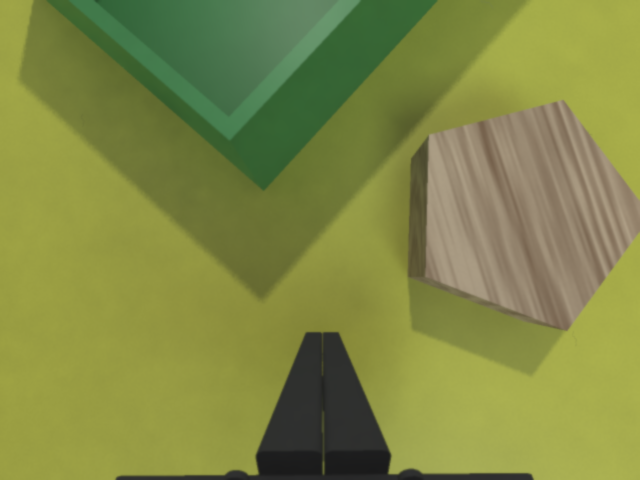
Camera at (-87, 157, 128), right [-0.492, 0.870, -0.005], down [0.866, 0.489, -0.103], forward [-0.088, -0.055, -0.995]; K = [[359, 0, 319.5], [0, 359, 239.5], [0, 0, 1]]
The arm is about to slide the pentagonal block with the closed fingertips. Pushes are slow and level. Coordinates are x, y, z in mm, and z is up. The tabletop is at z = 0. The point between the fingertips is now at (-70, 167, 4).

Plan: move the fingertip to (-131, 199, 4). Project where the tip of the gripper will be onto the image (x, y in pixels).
(489, 225)

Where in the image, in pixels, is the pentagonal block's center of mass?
(507, 215)

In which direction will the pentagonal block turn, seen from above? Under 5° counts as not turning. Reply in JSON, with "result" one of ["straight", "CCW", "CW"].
{"result": "straight"}
